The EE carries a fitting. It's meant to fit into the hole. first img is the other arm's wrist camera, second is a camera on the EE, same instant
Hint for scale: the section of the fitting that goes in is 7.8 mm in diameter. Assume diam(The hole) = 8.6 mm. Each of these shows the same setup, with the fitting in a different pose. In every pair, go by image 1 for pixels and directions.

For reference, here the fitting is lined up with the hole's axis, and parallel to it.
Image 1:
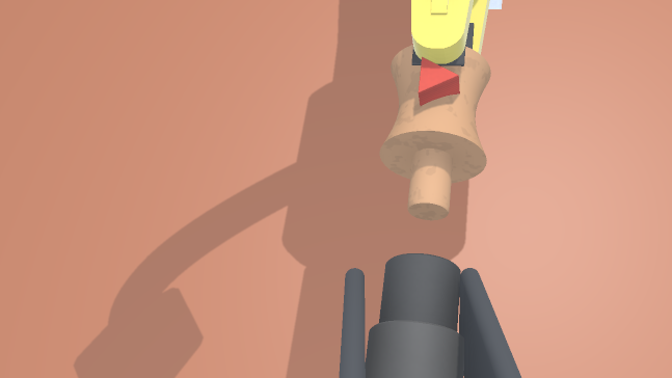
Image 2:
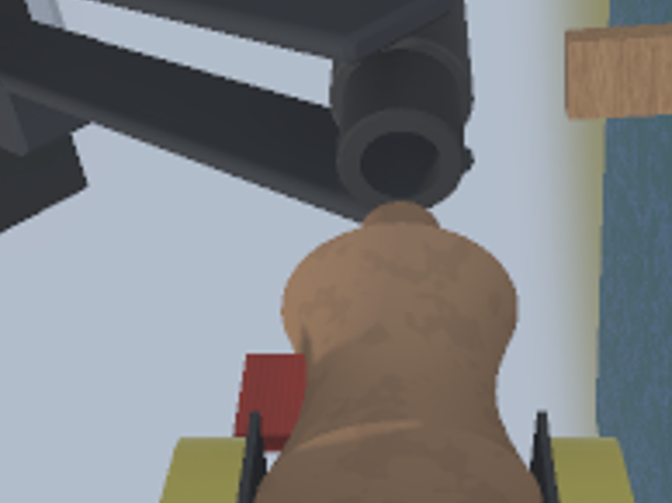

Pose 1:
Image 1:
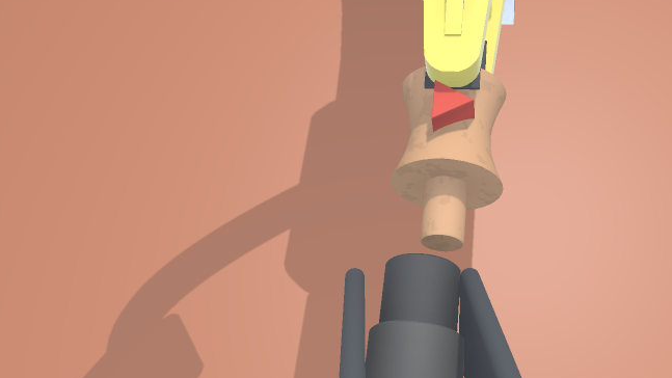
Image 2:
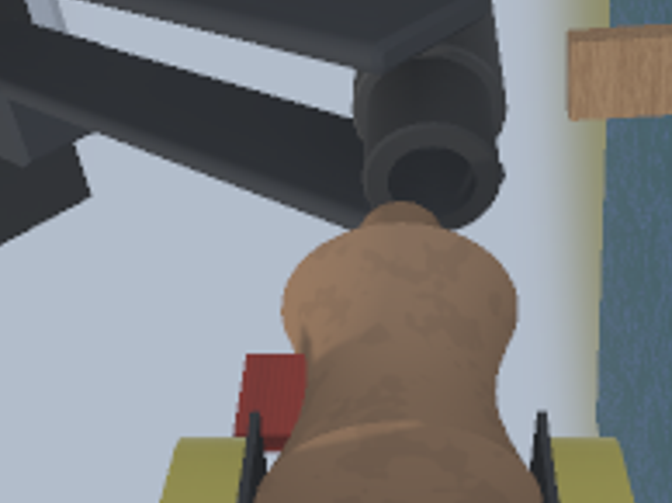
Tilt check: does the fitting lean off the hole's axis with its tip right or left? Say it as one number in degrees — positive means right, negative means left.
0
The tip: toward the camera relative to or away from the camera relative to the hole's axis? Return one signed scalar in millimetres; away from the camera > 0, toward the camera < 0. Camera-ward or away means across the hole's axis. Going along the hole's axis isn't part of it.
-3.3
